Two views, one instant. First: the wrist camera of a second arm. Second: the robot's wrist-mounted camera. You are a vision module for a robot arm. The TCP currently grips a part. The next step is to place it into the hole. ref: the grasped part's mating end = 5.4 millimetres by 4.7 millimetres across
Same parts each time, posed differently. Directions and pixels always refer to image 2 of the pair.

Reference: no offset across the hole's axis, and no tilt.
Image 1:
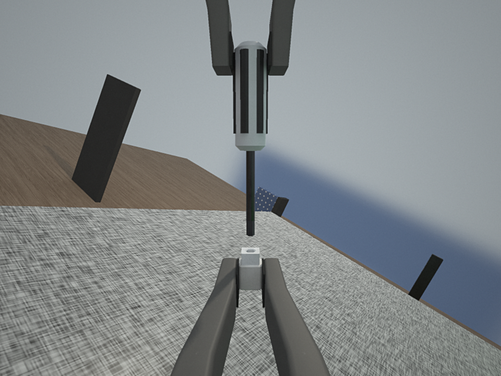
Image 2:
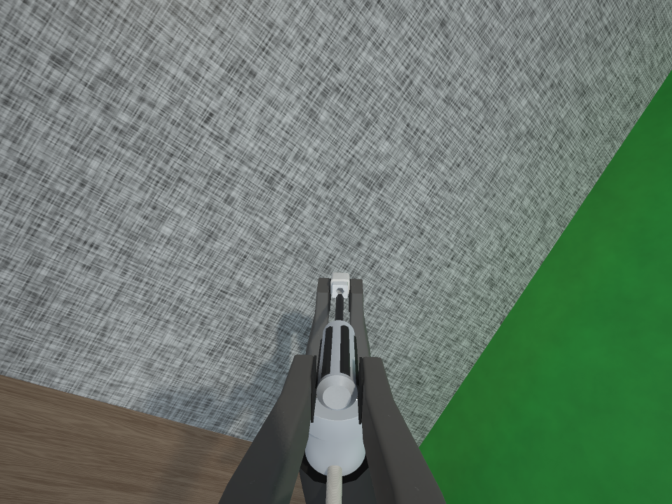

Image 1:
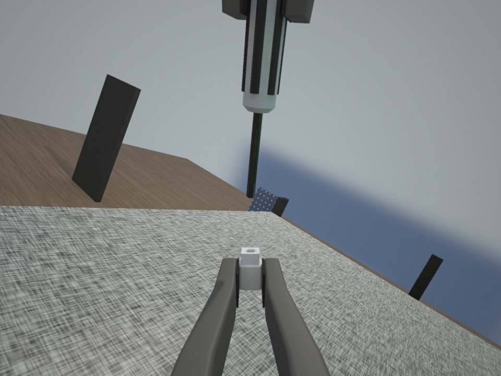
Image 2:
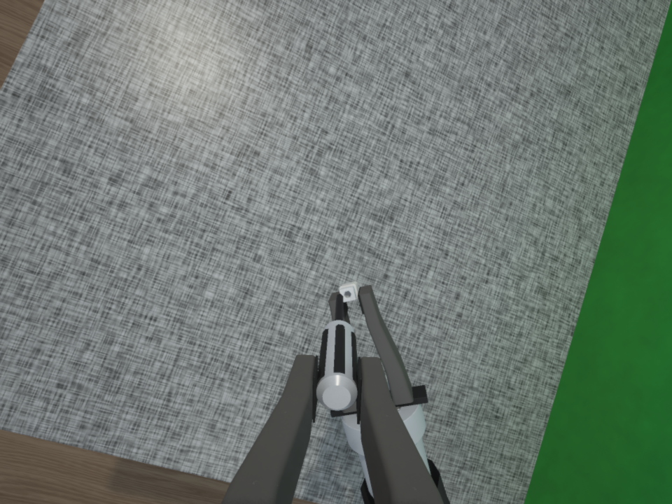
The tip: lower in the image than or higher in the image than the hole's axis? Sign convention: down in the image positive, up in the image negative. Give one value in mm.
-4
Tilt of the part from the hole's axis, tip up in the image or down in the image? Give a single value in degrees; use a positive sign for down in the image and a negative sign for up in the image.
-13
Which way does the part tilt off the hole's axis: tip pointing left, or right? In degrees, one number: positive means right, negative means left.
-8
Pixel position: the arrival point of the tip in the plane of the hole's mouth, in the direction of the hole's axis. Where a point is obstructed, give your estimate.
[346, 289]
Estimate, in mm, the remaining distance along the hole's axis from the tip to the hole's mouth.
34 mm

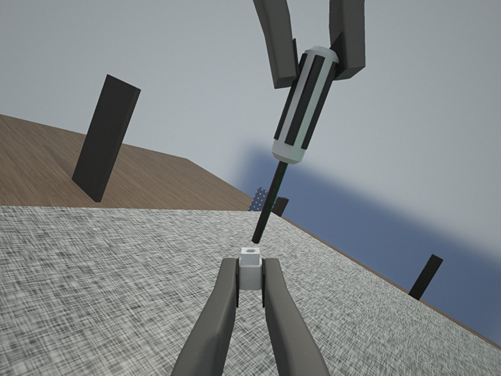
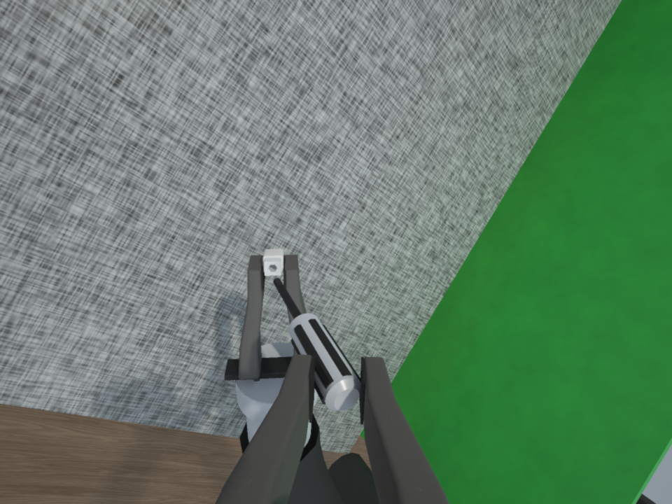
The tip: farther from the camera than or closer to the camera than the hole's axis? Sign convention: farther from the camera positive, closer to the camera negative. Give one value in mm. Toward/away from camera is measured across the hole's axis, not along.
6
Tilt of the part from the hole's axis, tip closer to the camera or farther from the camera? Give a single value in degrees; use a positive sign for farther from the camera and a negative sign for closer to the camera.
-4
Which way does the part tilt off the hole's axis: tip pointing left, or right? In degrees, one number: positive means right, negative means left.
-19
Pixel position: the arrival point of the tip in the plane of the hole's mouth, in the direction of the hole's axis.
[277, 276]
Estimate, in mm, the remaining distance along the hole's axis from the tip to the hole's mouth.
8 mm

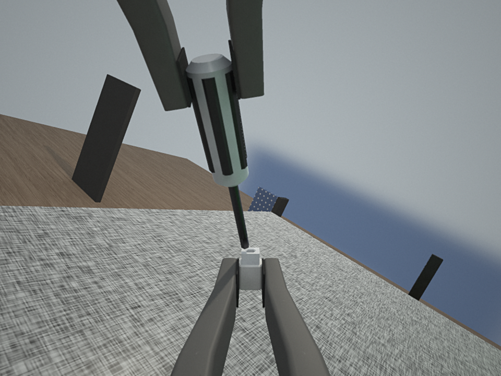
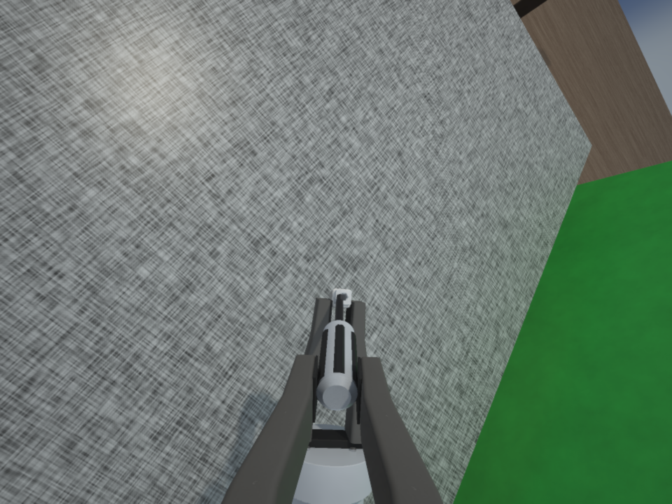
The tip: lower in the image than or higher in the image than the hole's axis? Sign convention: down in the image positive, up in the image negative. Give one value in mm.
0
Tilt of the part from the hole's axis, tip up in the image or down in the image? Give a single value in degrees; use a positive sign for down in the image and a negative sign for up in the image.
-28
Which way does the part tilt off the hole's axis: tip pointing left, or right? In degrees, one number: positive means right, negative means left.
9
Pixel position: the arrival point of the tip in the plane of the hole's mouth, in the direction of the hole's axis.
[339, 297]
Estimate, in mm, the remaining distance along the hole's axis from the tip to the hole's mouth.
3 mm

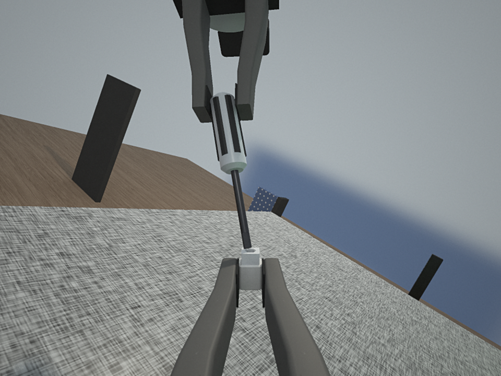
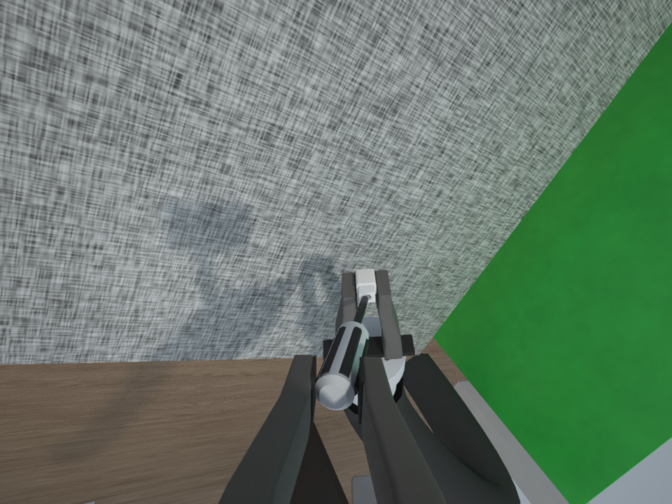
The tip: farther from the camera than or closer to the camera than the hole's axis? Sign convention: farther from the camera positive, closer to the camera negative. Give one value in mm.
0
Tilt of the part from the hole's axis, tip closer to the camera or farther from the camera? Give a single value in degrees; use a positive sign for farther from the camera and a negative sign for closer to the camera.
26
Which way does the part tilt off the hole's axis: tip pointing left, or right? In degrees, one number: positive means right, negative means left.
9
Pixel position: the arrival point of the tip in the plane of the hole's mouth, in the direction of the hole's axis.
[364, 297]
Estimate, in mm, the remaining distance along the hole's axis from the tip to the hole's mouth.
1 mm
